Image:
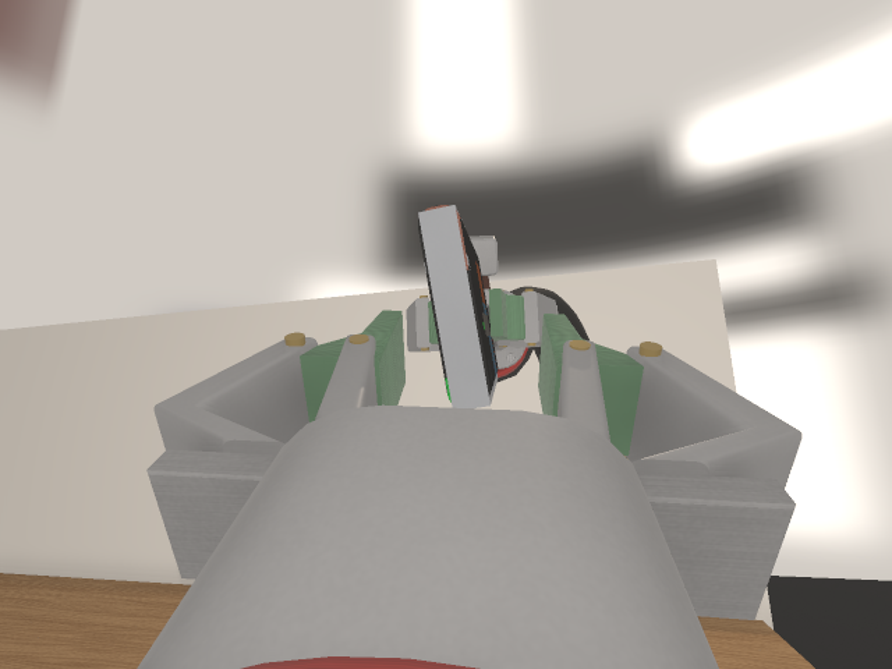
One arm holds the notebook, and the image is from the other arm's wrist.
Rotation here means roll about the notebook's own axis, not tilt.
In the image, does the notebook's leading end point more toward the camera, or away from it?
toward
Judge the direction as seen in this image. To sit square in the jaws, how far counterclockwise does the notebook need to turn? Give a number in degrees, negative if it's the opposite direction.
-7
